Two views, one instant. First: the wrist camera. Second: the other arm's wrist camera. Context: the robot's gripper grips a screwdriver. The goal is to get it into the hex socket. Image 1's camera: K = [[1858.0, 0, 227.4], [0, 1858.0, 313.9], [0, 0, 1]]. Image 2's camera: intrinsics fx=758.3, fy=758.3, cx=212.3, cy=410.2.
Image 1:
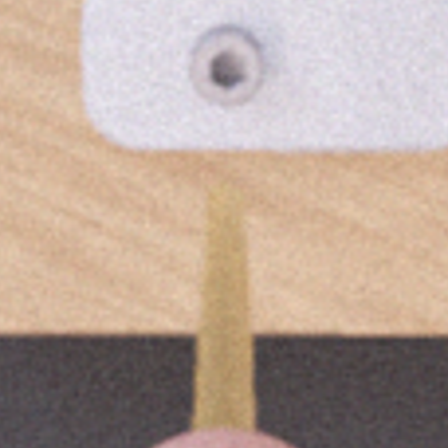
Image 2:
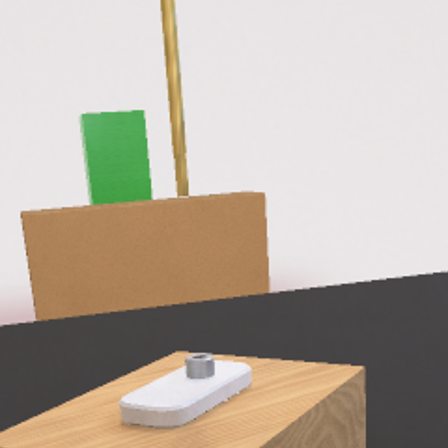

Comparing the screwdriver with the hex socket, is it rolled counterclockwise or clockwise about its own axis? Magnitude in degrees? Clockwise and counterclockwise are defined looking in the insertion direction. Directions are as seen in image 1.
Can't tell exactly from this view: probably between 19.0 deg clockwise and 9.0 deg counterclockwise. I'd look again from closer, or from another side.
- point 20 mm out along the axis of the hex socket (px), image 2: [193, 281]
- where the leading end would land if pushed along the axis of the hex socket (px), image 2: [196, 356]
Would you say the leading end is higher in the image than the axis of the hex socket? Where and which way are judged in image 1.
no
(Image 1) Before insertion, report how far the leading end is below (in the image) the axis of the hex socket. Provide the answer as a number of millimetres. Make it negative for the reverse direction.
+1.0
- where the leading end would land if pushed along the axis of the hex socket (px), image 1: [225, 81]
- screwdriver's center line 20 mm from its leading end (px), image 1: [224, 284]
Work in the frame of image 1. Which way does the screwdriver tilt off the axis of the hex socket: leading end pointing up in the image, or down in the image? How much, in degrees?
0.0 deg
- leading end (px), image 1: [225, 200]
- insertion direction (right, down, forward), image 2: [0.07, 0.94, 0.32]
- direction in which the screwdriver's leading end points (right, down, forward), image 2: [0.07, 0.94, 0.32]
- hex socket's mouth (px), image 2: [199, 356]
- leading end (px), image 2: [183, 195]
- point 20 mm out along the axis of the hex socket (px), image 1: [226, 121]
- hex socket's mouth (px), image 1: [227, 71]
